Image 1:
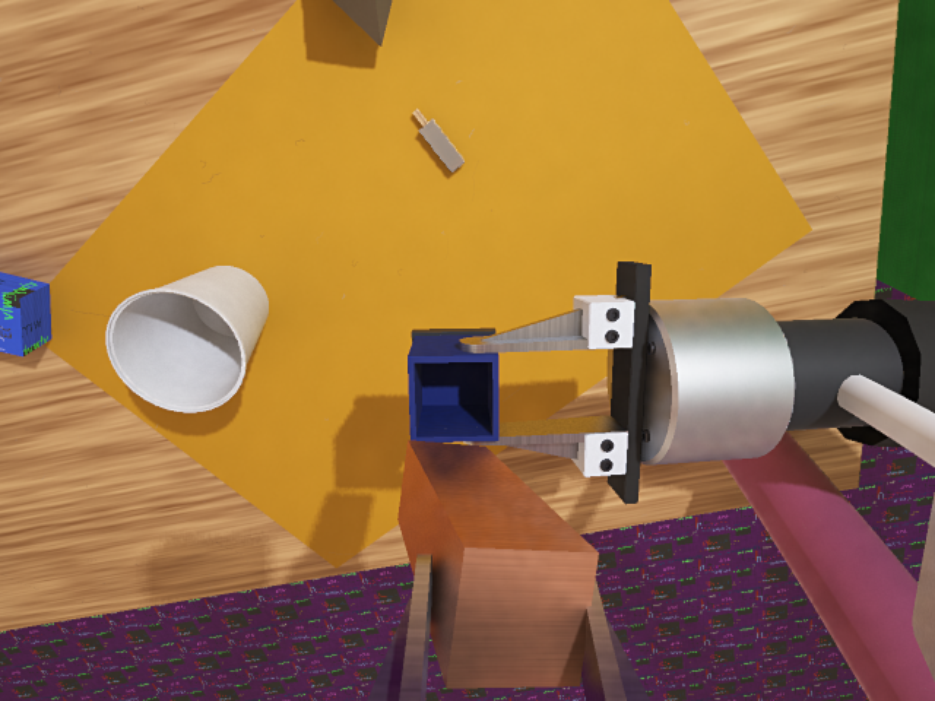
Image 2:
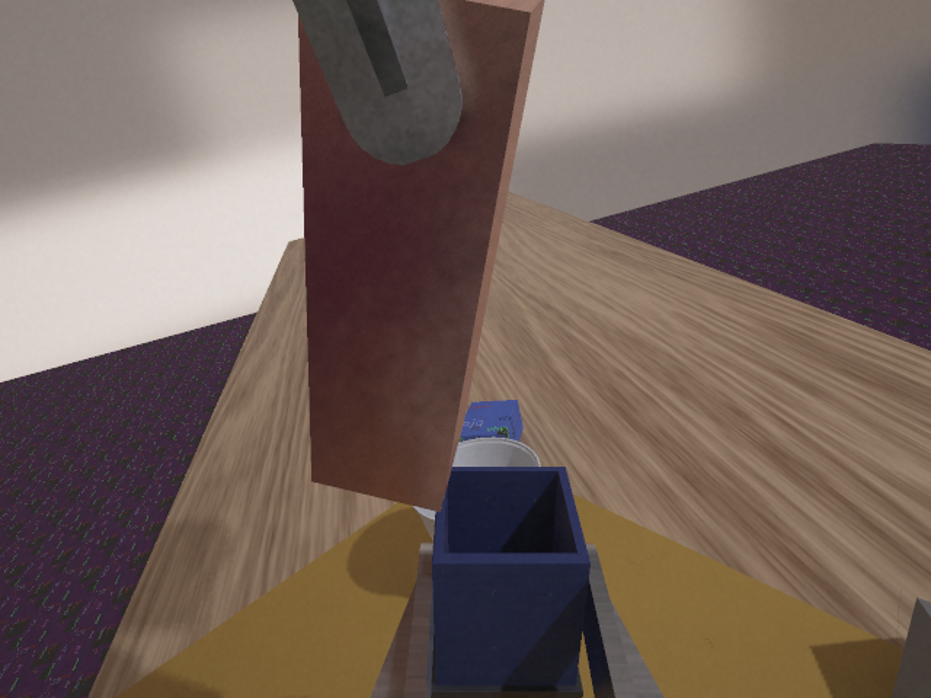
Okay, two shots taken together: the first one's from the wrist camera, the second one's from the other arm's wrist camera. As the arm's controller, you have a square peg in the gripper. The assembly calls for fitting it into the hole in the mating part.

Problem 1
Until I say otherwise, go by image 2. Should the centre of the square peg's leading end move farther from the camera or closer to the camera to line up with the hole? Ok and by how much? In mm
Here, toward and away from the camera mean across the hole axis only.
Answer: closer, 5.3 mm

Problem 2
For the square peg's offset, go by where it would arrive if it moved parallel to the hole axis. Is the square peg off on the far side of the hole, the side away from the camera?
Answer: Yes

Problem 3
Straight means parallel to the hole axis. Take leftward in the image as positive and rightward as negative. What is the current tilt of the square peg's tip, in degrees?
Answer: 8°

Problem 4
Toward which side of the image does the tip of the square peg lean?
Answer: Left

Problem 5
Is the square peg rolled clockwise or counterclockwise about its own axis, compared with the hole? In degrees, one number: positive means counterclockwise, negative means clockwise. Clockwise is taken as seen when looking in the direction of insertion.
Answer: -9

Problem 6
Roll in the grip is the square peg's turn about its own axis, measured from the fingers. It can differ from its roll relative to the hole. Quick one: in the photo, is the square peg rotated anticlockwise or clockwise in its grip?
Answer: It's rotated clockwise in its grip.

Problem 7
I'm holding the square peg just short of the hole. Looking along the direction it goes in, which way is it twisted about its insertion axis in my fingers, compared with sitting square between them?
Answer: Clockwise

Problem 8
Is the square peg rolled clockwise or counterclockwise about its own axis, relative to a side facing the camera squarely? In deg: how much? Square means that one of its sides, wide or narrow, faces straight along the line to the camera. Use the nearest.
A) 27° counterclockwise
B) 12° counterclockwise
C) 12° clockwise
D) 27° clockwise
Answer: C

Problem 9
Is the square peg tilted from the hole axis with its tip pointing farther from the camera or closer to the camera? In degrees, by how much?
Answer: farther, 12°

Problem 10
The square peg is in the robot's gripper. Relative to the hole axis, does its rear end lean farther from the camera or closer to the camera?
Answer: closer
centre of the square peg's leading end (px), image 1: (442, 482)
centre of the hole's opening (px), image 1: (453, 400)
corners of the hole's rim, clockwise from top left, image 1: (413, 363), (492, 361), (492, 436), (416, 437)
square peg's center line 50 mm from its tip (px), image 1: (475, 537)
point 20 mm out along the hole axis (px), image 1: (453, 418)
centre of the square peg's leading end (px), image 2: (393, 449)
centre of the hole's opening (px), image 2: (506, 508)
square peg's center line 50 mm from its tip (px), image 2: (412, 254)
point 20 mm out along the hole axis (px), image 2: (509, 435)
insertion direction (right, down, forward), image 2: [0.00, 0.91, 0.42]
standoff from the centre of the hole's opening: 13.2 mm
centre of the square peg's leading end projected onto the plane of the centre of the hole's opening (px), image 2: (396, 495)
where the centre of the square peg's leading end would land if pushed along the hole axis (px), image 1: (443, 466)

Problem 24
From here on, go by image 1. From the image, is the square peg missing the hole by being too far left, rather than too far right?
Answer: Yes
